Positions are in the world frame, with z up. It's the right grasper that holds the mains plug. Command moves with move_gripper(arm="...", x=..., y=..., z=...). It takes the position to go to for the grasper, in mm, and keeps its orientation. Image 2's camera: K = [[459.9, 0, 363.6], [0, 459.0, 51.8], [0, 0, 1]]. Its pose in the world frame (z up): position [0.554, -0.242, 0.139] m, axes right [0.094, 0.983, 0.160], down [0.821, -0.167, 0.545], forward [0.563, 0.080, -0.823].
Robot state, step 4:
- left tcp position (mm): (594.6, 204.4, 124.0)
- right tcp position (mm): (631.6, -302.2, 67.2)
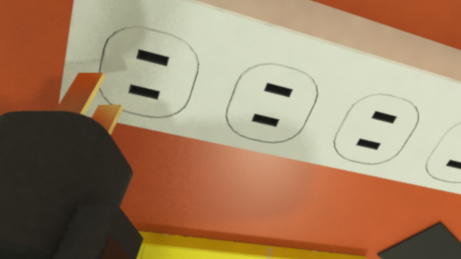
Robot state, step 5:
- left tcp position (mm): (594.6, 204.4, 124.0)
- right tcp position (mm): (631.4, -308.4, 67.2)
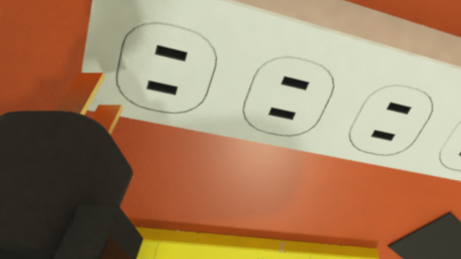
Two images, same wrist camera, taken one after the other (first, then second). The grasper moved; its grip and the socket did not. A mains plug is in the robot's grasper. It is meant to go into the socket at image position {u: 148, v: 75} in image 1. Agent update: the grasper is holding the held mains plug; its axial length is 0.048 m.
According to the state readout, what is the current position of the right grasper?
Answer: (631.4, -308.4, 67.2)
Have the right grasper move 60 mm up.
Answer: move_gripper(arm="right", x=631.4, y=-308.4, z=127.2)
